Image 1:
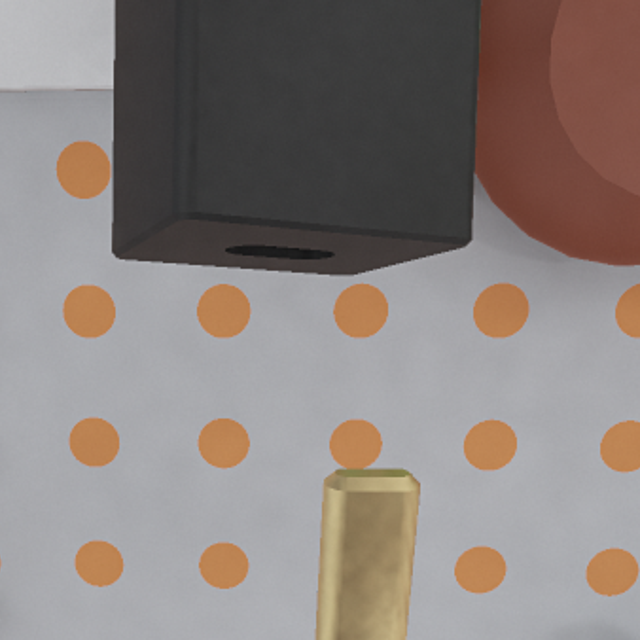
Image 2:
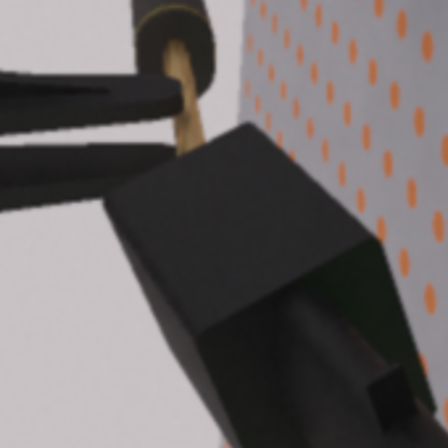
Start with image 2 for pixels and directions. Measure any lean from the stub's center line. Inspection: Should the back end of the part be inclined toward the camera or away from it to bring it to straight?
The back end should be inclined 3° toward the camera.
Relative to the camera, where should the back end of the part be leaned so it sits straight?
Toward the camera
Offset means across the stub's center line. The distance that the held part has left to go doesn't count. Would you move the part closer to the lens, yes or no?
No
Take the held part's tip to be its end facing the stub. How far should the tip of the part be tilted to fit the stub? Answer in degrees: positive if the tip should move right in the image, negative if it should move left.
+16°
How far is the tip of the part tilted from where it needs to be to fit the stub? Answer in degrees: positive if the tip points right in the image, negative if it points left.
-16°
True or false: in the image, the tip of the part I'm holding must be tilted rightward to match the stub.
True
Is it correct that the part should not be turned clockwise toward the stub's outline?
No
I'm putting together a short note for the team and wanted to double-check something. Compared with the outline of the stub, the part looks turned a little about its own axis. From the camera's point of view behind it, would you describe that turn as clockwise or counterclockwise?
Counterclockwise
